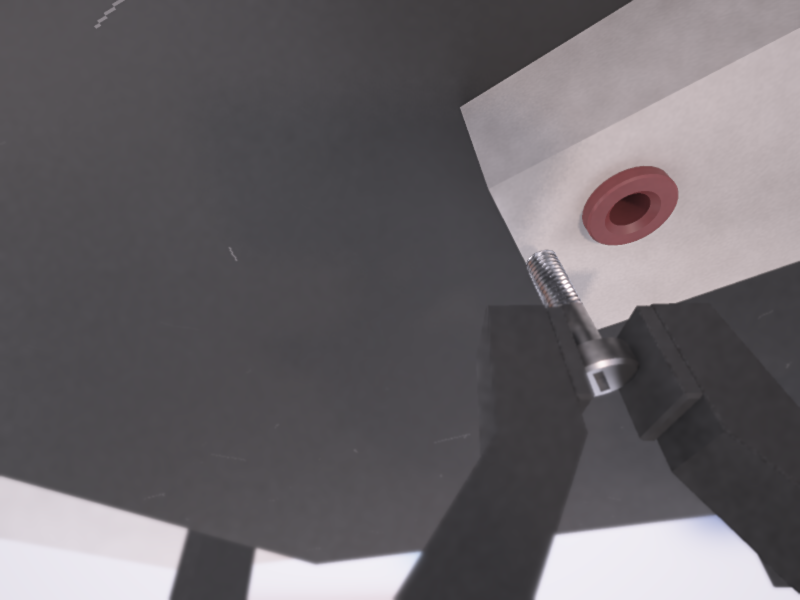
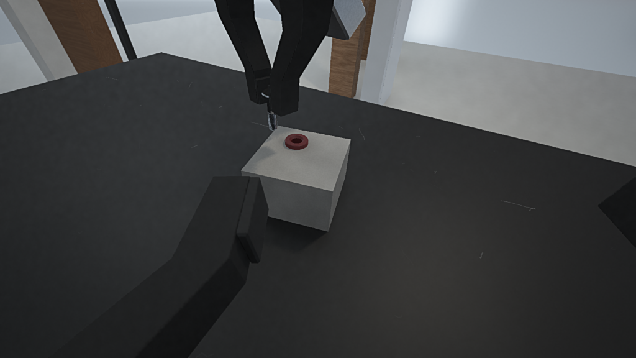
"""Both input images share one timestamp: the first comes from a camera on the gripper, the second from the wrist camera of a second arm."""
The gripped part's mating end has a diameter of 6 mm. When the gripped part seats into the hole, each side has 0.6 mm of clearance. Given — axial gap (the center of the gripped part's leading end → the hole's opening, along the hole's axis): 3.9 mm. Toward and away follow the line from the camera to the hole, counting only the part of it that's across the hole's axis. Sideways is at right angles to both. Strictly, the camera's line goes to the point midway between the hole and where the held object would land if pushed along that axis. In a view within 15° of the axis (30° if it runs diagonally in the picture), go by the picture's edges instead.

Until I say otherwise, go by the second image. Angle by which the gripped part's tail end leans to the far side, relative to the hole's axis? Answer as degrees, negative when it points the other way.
-5
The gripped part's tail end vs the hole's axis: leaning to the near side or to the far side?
near side
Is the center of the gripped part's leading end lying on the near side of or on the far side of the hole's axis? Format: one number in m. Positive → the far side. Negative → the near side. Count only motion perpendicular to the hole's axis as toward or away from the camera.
0.0090
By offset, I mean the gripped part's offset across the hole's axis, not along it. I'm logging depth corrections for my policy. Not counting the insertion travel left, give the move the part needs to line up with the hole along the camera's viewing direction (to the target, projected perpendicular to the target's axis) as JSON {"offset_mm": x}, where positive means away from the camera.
{"offset_mm": -9.0}
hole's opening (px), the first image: [632, 213]
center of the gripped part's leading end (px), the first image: [540, 260]
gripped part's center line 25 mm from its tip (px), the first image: [597, 372]
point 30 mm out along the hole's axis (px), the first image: [727, 343]
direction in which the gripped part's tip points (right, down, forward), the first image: [-0.12, -0.77, 0.63]
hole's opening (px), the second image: [296, 139]
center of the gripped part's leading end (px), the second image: [273, 128]
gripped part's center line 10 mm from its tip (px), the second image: [272, 115]
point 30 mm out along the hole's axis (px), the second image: [296, 97]
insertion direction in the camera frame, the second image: [-0.05, 0.76, 0.65]
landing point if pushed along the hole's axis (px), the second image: [273, 133]
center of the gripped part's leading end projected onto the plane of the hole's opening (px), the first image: [535, 247]
